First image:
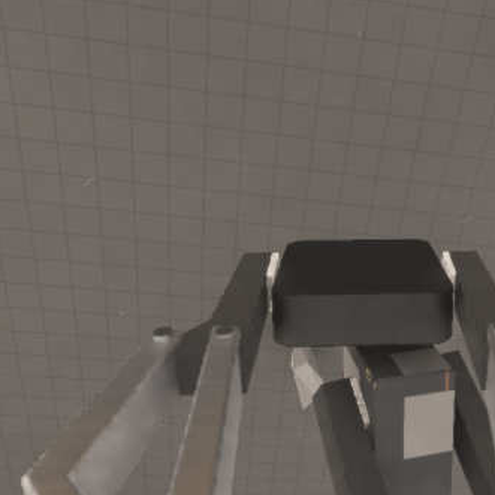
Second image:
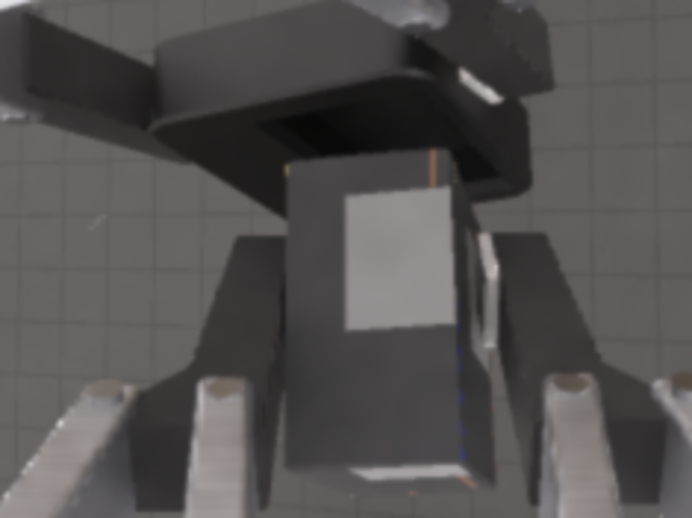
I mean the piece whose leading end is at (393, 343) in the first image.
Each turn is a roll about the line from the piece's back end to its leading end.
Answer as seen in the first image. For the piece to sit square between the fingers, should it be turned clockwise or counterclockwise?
Counterclockwise
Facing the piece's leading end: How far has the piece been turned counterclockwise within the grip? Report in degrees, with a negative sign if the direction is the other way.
-12
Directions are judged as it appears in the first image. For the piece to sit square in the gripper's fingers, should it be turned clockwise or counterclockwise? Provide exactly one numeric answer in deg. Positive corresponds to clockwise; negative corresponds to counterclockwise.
-12
